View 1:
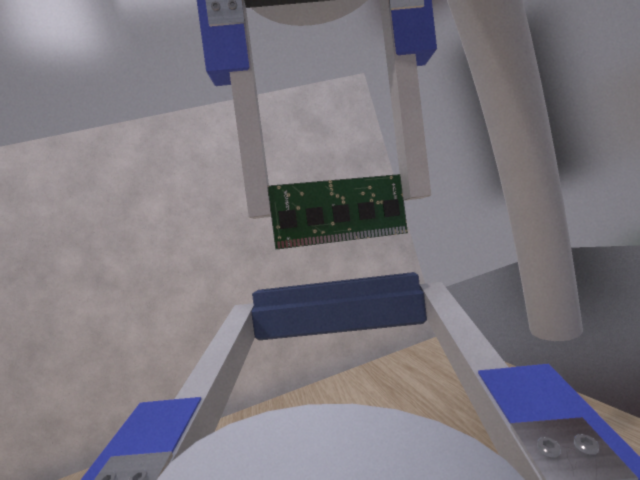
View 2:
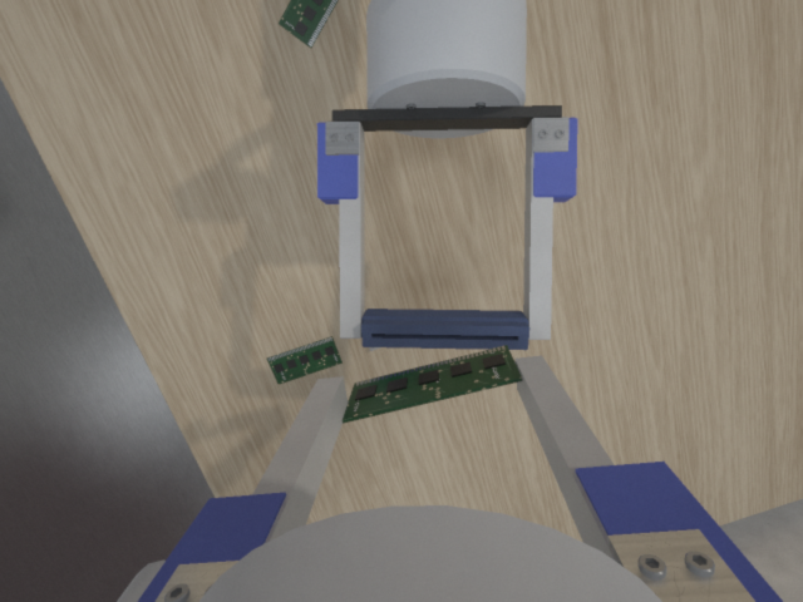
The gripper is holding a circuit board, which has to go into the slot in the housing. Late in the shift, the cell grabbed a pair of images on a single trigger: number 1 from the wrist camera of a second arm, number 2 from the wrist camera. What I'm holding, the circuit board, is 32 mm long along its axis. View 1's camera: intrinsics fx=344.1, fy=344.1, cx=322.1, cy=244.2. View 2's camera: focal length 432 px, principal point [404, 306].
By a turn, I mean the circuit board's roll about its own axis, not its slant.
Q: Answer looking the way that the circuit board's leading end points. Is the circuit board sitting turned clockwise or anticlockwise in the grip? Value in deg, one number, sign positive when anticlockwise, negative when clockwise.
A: +9
